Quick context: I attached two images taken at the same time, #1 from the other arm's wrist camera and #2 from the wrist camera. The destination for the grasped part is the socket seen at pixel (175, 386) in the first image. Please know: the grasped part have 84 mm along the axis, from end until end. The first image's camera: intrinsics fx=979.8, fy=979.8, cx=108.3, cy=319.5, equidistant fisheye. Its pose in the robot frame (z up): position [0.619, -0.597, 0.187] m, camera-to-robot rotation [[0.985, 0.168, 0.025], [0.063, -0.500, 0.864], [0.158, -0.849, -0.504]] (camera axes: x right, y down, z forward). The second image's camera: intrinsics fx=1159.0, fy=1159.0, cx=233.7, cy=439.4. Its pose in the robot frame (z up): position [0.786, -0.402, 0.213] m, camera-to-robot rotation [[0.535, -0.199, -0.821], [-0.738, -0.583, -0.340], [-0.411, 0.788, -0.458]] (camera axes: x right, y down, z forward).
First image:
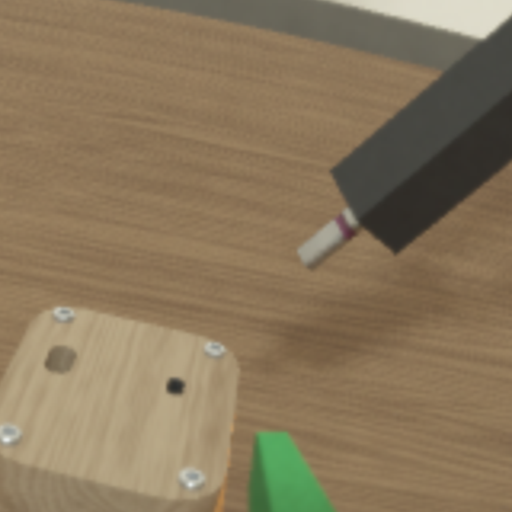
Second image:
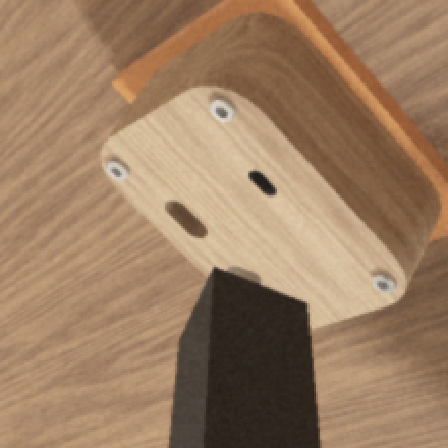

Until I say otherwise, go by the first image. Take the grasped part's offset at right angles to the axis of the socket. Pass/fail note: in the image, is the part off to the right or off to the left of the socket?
Off to the right
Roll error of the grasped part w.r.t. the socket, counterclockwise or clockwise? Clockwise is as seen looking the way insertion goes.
counterclockwise
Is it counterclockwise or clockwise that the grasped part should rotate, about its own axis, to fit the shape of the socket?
clockwise
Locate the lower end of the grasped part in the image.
(304, 260)
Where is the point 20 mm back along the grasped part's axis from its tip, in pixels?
(392, 187)
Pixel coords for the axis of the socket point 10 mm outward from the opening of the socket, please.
(186, 341)
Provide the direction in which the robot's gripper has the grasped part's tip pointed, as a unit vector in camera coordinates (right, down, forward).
[-0.68, 0.59, 0.44]
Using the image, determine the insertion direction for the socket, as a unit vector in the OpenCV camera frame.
[-0.16, 0.85, 0.50]
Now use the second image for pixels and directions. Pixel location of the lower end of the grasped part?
(243, 277)
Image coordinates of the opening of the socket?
(262, 183)
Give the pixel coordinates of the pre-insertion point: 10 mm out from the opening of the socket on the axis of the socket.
(238, 225)
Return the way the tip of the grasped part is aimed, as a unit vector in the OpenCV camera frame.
[0.01, -0.57, 0.82]
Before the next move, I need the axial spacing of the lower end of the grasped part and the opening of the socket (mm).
29.6
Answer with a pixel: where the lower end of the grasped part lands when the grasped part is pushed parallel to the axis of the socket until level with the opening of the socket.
(320, 139)
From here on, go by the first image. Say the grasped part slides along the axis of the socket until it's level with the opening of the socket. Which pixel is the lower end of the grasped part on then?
(264, 399)
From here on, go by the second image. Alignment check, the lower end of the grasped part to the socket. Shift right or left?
left
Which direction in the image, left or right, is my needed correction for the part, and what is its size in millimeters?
Left, 4.6 mm
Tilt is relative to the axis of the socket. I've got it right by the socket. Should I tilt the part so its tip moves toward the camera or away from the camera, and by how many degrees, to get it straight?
Tip toward the camera, 32°
